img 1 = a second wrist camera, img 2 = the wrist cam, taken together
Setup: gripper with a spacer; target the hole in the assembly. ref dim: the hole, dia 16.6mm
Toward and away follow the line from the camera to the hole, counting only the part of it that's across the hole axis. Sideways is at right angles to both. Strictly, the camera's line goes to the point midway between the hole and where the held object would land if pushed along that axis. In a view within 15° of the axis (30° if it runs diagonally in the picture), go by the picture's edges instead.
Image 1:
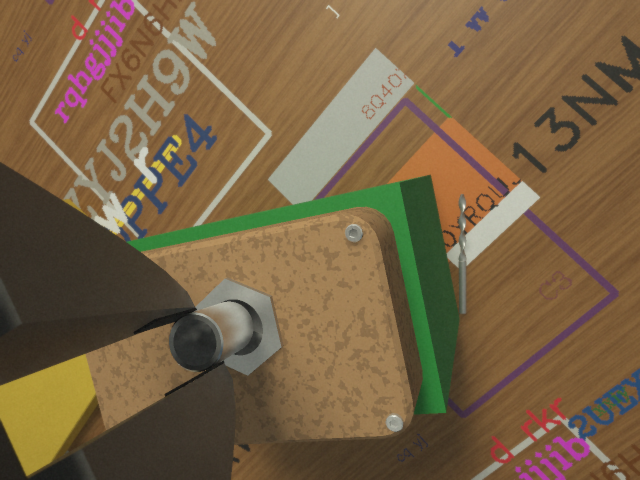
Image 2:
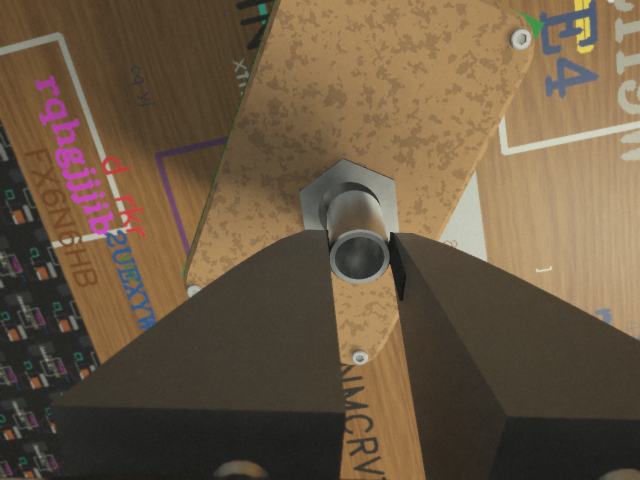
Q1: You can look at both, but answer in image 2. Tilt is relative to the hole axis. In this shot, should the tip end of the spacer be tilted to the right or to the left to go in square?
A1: It should be tilted to the right.
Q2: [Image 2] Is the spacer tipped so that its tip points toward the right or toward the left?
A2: Its tip points toward the left.
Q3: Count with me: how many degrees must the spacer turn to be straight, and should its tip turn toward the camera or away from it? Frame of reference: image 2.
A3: 10.2 degrees, away from the camera.
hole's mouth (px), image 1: (236, 327)
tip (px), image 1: (229, 326)
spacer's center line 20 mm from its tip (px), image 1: (197, 341)
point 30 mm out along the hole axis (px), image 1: (174, 369)
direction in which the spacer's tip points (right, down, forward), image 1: [0.20, 0.00, 0.98]
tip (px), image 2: (354, 215)
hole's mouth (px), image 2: (349, 212)
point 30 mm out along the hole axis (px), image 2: (347, 251)
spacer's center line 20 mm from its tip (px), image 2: (359, 254)
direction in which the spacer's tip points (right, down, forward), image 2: [0.01, -0.48, 0.88]
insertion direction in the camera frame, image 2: [0.07, -0.32, 0.95]
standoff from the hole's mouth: 3 mm
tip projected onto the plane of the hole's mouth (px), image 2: (354, 212)
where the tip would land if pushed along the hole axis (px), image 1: (233, 323)
